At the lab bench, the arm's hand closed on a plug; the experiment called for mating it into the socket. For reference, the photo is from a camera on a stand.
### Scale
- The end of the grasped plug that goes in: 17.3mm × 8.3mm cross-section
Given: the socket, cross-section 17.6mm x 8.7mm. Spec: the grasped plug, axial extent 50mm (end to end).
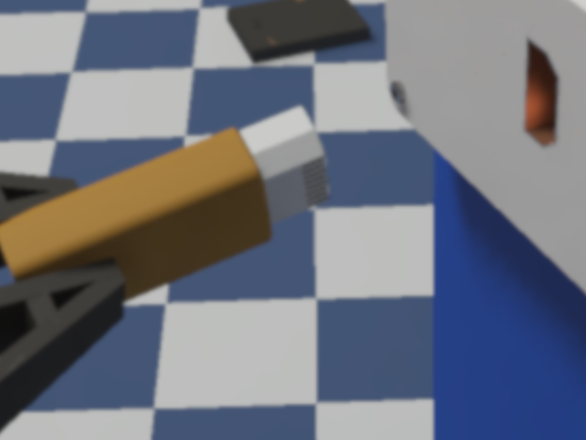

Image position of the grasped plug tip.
(317, 158)
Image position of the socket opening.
(541, 97)
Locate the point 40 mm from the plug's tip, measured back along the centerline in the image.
(77, 257)
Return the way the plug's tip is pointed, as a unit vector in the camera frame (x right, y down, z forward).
[0.90, -0.36, 0.23]
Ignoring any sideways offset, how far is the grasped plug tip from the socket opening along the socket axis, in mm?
37.5 mm
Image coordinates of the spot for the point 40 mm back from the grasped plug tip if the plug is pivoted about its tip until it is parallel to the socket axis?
(76, 235)
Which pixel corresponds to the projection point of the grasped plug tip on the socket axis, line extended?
(336, 164)
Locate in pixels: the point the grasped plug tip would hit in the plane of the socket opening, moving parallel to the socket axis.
(518, 93)
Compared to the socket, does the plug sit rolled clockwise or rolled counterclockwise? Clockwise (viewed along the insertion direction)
clockwise
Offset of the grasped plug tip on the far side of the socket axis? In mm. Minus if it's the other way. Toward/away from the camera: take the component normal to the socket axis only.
7.1
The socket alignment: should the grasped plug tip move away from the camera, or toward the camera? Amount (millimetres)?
toward, 7.1 mm
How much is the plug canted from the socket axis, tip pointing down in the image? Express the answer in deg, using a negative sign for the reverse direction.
-5
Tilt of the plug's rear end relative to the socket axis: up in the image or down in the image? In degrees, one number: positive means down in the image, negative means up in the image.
5
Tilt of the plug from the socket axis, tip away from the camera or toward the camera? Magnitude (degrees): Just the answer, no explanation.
toward, 10 degrees
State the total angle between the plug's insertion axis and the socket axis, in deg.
11 degrees
